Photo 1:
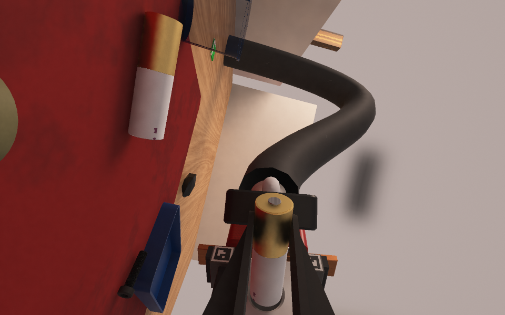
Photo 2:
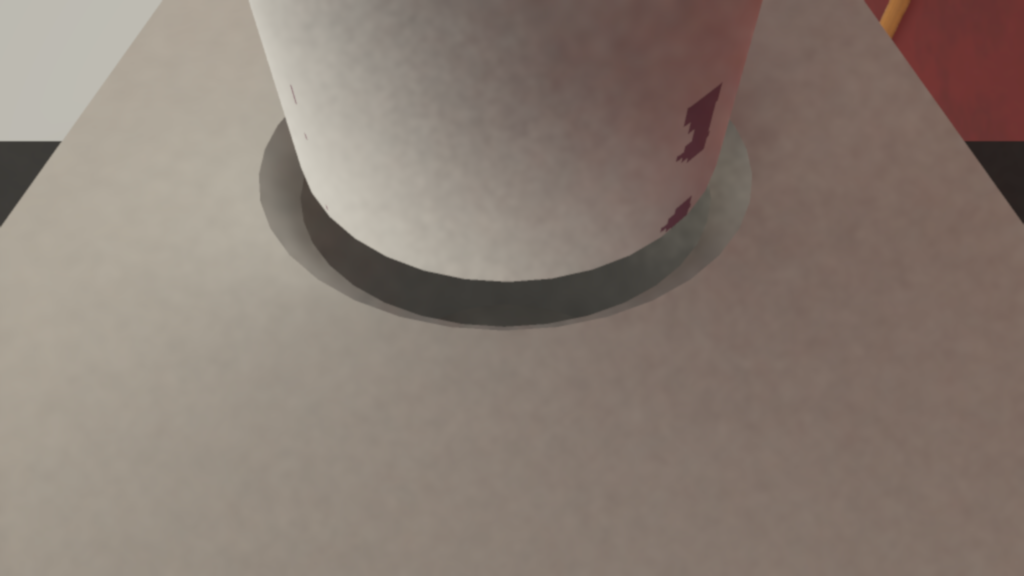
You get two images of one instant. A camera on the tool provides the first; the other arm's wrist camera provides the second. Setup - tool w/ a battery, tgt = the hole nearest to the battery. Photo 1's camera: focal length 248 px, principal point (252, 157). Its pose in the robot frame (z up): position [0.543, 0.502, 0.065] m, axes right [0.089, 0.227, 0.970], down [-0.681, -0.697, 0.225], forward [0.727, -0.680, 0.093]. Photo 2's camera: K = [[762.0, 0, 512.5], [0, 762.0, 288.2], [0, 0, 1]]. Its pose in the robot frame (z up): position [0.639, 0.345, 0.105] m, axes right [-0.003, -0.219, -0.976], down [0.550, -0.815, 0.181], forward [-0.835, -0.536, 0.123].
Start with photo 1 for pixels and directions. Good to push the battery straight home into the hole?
No. Tilt the battery's rear end 7° toward the camera, pivoting on its leading end. Then guide it straight in.

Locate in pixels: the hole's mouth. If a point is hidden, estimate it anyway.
(266, 292)

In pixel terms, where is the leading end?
(265, 291)

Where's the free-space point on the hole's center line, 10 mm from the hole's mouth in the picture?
(266, 283)

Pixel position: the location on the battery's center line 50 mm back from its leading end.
(271, 231)

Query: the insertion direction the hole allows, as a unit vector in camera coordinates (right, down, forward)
[-0.03, 0.86, 0.51]

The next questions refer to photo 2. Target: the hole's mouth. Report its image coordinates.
(505, 149)

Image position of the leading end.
(508, 122)

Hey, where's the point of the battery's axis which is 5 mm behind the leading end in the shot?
(507, 37)

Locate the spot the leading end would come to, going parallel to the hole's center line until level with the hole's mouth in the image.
(508, 146)

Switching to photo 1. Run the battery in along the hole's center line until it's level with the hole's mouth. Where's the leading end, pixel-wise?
(265, 293)

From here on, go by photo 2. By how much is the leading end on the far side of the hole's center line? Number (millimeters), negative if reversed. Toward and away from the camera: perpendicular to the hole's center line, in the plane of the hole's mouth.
0.2

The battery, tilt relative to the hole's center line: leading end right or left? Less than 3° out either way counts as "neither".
neither
